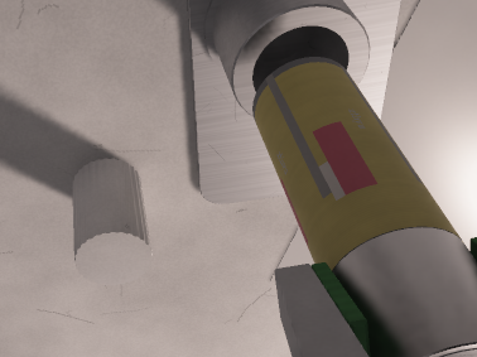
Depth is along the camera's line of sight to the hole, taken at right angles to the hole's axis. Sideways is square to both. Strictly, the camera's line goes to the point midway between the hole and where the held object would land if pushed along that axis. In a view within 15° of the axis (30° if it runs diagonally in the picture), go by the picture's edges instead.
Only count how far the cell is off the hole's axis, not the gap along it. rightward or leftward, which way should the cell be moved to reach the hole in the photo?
rightward
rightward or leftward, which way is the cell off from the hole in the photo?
leftward
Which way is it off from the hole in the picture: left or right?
Left
